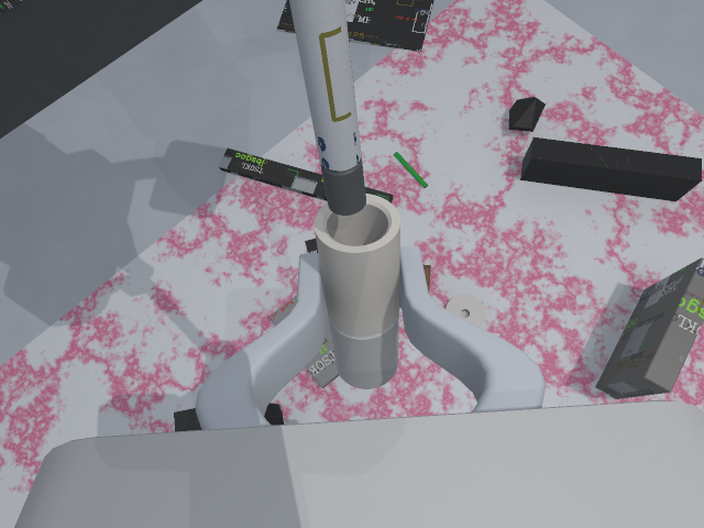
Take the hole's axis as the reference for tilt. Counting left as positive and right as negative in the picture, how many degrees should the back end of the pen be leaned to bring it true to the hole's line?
-3°

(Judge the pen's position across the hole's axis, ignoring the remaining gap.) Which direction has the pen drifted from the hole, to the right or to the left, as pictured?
It has drifted to the left.

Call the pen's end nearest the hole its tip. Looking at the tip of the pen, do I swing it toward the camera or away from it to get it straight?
Toward

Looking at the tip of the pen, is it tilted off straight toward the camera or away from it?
Away

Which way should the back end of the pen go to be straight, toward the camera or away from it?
Away from the camera, by 2°.

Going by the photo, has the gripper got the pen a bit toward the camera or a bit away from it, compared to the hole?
A bit toward the camera, 4 mm.

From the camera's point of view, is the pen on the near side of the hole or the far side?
The near side.

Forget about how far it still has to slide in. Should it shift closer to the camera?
No
